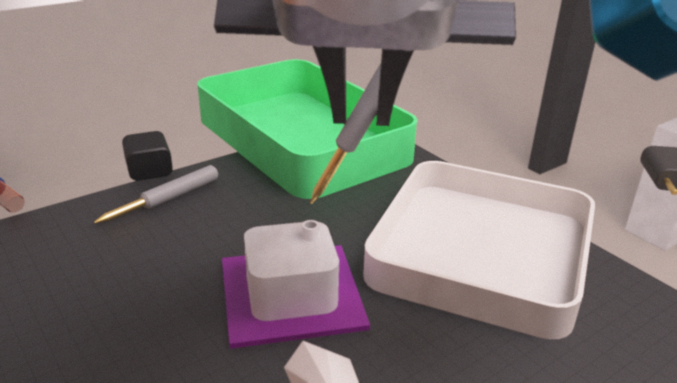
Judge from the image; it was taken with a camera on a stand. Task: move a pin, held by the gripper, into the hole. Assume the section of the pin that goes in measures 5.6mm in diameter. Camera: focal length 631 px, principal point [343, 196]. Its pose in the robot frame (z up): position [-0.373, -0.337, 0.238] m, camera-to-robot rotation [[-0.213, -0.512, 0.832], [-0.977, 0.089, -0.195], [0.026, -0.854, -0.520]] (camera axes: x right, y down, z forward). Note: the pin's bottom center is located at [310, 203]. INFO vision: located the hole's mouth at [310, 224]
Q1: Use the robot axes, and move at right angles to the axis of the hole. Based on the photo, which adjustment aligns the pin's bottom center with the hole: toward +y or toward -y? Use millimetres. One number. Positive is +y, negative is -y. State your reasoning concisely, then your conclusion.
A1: Move to the right ≈ -0.1 mm, along [-0.17, -0.99, 0.00]
Move away from the viewer ≈ -2.9 mm, along [0.99, -0.17, 0.00]
y: -0.1 × -0.99 + -2.9 × -0.17 = 0.6 mm
Answer: 0.6
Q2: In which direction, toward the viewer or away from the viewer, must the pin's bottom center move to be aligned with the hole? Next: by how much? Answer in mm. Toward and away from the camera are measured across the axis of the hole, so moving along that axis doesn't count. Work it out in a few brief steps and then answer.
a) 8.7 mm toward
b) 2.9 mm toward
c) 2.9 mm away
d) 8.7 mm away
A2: Bottom at [310, 203], hole at [310, 224]
Gap along the axis ≈ 12.2 mm
Pushed straight in, it lands at [310, 221]
Its miss has a component of 2.9 px away from the viewer
Scale that way ≈ 1.0 px/mm
Offset = 2.9 / 1.0 = 2.9 mm
Answer: b
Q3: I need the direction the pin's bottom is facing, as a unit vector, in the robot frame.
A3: [-0.08, 0.50, -0.86]
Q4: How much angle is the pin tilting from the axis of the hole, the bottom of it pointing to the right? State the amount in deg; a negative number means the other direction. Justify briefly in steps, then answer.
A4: Bottom at [310, 203]
50 mm back along its center line: [356, 126]
If it were straight, that would be at [310, 120]
The difference has a component of 46.5 px to the right
At about 1.93 px/mm, that's 46.5 / 1.93 = 24.1 mm
Its top leans asin(24.1 / 50) = 29° that way, so its bottom points to the left
Answer: -29
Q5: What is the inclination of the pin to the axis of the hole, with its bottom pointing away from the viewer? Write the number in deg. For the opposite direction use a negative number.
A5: -11
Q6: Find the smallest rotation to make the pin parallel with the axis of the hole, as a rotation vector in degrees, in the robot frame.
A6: [-30, -5, 0]
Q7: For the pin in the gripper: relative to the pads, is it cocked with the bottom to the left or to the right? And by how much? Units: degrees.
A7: Left, 28°
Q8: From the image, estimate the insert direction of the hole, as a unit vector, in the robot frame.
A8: [0.00, 0.00, -1.00]
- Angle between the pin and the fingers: 59°
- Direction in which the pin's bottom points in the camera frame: [-0.50, 0.82, 0.28]
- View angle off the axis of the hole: 56°
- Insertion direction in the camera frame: [-0.03, 0.85, 0.52]
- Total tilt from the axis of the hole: 31°
